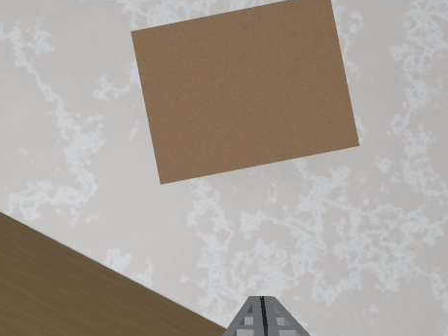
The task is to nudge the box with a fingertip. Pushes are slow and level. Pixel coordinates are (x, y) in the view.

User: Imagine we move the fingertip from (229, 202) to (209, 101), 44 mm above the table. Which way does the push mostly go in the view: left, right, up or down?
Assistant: up

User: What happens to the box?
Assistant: It slides, and turns clockwise by about 25° (seen from above).
